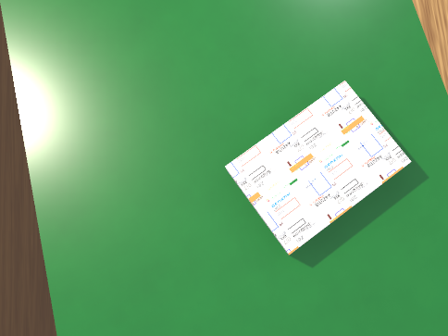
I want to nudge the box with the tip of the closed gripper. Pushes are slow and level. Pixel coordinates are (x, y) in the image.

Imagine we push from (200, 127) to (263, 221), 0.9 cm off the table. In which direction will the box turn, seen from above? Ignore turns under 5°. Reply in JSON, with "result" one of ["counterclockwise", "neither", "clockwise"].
{"result": "counterclockwise"}
